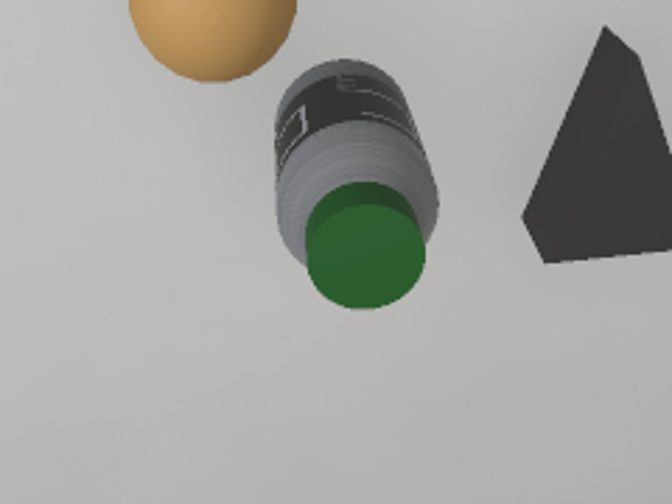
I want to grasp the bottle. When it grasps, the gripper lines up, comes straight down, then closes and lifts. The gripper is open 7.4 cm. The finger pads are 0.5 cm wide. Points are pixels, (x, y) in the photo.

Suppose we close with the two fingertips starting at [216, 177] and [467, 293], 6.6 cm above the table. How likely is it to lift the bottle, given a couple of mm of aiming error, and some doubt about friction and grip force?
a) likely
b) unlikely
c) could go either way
c
